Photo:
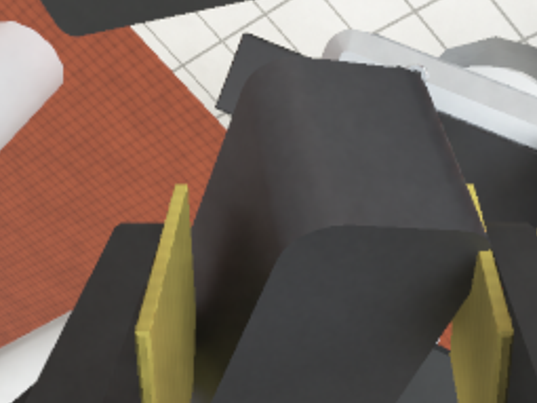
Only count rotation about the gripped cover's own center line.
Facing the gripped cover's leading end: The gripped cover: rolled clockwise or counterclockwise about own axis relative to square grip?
counterclockwise
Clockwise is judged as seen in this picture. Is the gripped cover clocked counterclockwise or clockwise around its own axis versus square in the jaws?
clockwise
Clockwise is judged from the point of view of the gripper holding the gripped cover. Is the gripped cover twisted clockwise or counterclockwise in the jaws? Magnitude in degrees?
clockwise, 19°
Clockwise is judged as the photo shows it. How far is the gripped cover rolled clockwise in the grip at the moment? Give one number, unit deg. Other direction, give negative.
19
